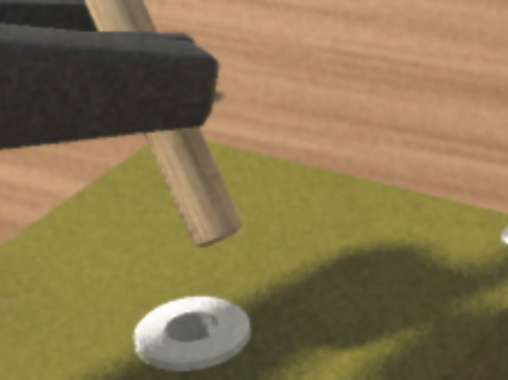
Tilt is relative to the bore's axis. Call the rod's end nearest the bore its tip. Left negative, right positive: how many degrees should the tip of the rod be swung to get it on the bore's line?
-15°
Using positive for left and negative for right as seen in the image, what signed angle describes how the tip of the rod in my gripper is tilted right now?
-15°
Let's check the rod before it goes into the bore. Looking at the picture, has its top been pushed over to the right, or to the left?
Left
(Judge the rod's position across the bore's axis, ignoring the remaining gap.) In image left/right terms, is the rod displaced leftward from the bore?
No
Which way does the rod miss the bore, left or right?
right
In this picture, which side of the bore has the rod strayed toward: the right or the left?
It has strayed toward the right.
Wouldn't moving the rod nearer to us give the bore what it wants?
No
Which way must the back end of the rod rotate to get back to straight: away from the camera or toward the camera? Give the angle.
Toward the camera, 24°
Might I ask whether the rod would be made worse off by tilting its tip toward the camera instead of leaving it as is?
Yes
